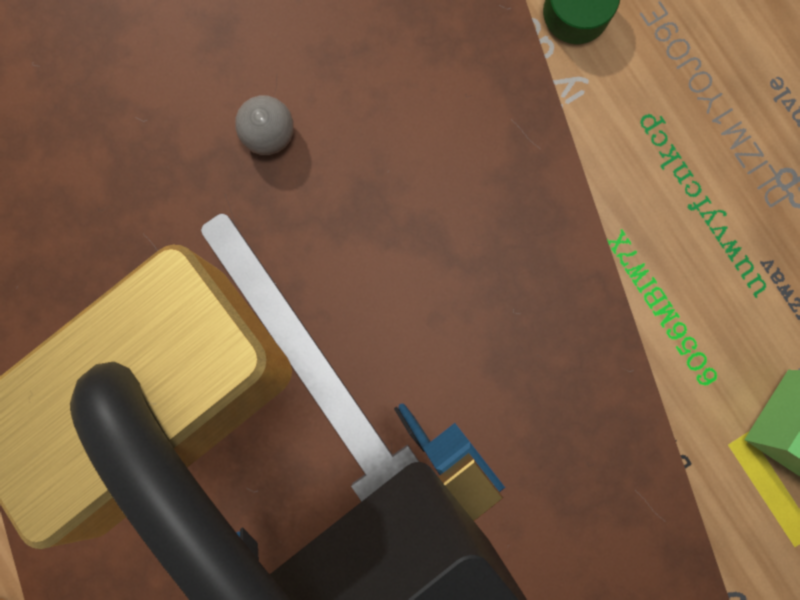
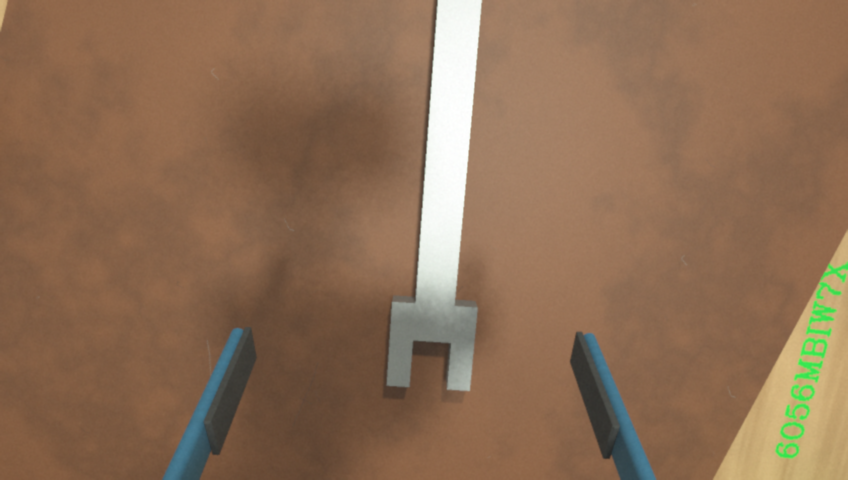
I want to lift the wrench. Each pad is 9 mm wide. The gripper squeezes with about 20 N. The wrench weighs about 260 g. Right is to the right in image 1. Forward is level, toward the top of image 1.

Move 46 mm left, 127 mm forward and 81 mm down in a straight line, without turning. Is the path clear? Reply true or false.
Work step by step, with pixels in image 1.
Path of the gripper's tip: (325, 475) to (254, 198)
Height above the table: 103 mm to 23 mm
Nothing is in the way.
Answer: true
